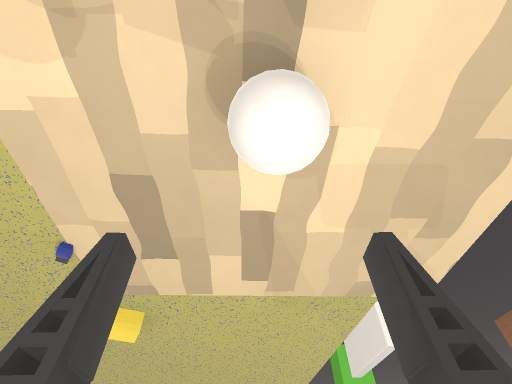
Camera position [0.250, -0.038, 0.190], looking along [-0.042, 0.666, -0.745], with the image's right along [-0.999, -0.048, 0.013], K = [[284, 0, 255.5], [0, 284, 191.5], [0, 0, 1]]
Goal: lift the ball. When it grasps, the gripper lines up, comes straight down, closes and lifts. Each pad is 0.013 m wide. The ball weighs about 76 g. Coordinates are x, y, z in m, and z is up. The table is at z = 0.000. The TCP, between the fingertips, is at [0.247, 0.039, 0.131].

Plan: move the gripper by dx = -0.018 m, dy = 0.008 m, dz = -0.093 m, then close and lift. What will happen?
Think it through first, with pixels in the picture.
Open fingertips: [213, 129] and [344, 130]
Their height above the table: 0.038 m
Way in: clear.
The fingers overlap it by 0.025 m from their tips.
Width at the pads: 0.059 m
Once gripped, the pads press on it about 10° from head-on.
Weight: about 76 g
Center of mass: [278, 124], 0.001 m horizontally from the middle of where it's gripped
The pads can hold that.
Answer: It's held firmly, and lifts cleanly.

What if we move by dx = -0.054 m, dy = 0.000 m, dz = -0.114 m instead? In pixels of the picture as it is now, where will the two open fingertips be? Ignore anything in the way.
[272, 103] and [395, 103]

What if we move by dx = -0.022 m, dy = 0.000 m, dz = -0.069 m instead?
[217, 138] and [368, 139]

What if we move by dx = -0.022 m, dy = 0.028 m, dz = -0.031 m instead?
[212, 231] and [374, 230]

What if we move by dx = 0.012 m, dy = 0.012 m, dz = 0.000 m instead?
[105, 264] and [325, 264]

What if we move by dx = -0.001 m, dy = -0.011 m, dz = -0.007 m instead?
[134, 207] and [374, 207]

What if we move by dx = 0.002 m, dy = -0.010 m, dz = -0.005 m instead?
[121, 212] and [365, 212]

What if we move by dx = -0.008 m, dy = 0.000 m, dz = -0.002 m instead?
[157, 240] and [387, 240]
